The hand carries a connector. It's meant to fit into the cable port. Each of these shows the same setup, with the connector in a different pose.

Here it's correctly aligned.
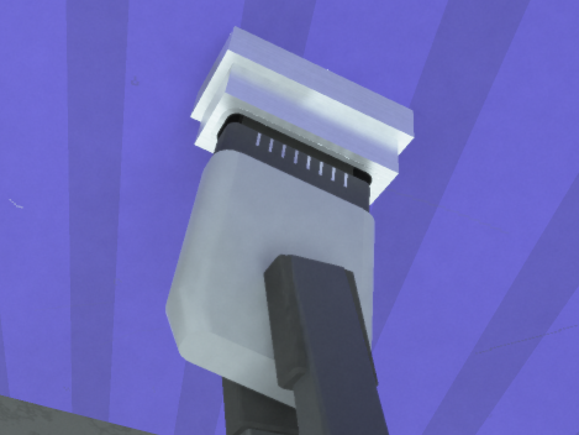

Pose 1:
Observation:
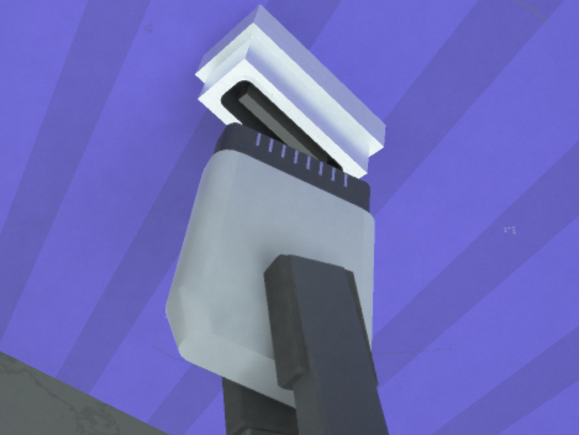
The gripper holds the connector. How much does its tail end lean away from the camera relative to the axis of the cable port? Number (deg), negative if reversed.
3
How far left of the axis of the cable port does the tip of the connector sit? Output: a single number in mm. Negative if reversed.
-3.2
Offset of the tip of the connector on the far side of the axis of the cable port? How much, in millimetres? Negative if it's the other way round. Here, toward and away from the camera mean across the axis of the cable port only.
-4.9
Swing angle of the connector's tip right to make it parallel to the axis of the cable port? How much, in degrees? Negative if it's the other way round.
3
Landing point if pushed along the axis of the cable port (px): (303, 119)
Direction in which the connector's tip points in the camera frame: [0.24, -0.66, 0.71]

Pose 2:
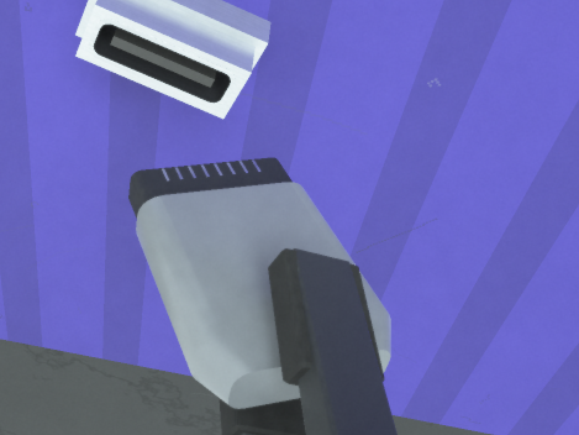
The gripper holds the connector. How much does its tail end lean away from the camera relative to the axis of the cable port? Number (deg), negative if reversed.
-8
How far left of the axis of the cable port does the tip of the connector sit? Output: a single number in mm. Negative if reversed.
-13.3
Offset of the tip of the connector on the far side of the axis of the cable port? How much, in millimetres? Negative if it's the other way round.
2.3
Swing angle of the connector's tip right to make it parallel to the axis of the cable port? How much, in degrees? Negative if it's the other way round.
25
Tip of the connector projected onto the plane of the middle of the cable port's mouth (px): (222, 87)
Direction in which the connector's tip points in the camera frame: [-0.26, -0.62, 0.74]
